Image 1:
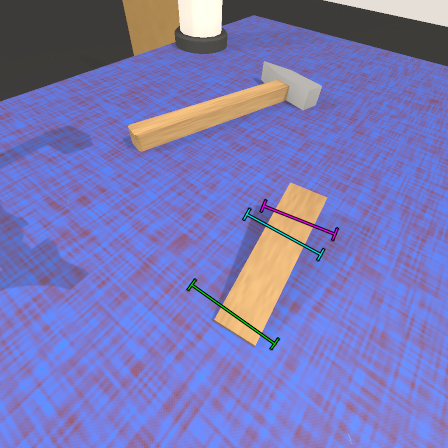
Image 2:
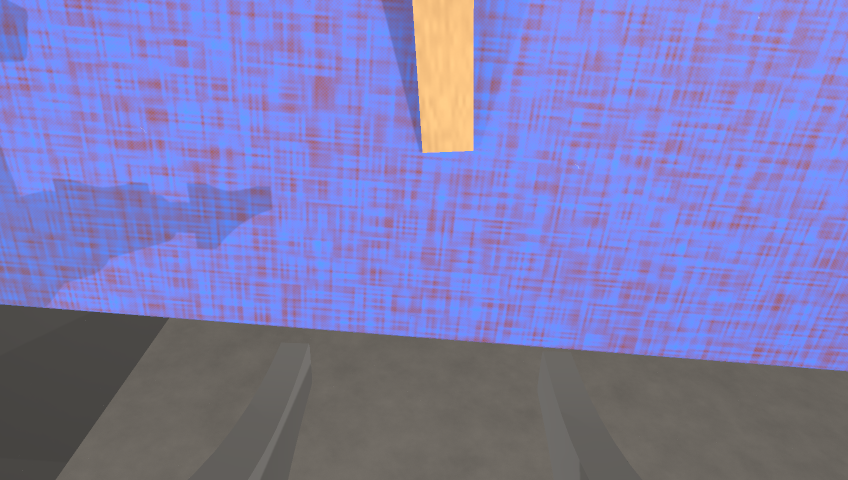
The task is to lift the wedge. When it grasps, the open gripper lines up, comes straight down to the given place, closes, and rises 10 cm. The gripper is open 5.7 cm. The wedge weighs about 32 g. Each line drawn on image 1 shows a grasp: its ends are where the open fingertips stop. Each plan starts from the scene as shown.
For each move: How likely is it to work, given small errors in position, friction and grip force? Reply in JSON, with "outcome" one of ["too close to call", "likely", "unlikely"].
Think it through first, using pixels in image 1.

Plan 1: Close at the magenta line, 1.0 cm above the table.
Open fingertips: (263, 205) and (334, 234)
Way in: clear.
The fingers overlap it by 2.3 cm from their tips.
Width at the pads: 2.8 cm
Once gripped, the pads press on it head-on.
Weight: about 32 g
Center of mass: (281, 243), 2.8 cm horizontally from the middle of where it's gripped
The pads can hold that.
Answer: {"outcome": "likely"}

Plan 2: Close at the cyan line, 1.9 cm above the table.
Open fingertips: (246, 214) and (320, 254)
Way in: clear.
The fingers overlap it by 0.6 cm from their tips.
Width at the pads: 2.7 cm
Once gripped, the pads press on it head-on.
Weight: about 32 g
Center of mass: (281, 243), 0.3 cm horizontally from the middle of where it's gripped
The pads can hold that.
Answer: {"outcome": "likely"}
